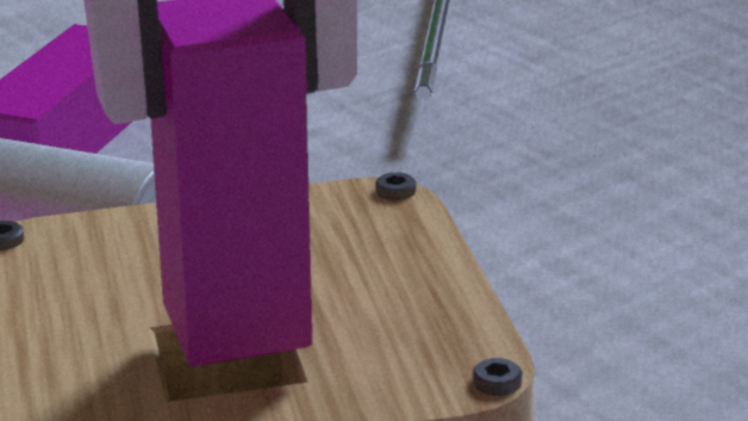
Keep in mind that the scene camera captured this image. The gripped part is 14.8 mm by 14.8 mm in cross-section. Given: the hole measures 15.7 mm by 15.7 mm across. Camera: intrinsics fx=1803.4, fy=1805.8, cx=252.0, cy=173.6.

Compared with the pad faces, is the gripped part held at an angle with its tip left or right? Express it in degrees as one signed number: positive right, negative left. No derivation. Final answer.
-1
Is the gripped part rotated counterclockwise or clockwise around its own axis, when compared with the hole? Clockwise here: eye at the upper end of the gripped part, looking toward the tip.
counterclockwise
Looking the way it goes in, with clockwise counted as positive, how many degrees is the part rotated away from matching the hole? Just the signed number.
-5
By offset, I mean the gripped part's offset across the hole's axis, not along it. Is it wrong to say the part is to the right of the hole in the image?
No
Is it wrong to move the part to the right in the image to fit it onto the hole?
Yes
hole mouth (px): x=226, y=354
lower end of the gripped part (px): x=236, y=328
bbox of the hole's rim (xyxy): [153, 312, 302, 398]
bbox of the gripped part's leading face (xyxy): [169, 292, 305, 367]
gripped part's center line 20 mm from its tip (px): x=229, y=179
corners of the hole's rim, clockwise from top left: x=153, y=329, x=278, y=312, x=302, y=380, x=170, y=398
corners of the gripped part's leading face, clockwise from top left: x=169, y=309, x=275, y=292, x=305, y=347, x=194, y=367
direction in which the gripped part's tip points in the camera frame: [0.04, 0.89, 0.45]
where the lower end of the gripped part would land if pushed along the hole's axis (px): x=237, y=352
